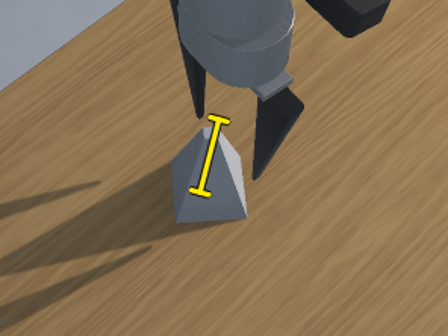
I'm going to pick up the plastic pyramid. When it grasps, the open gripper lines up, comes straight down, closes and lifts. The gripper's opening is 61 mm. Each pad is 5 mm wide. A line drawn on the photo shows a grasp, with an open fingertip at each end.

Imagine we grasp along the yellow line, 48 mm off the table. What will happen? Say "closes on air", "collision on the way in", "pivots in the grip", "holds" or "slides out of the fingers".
holds
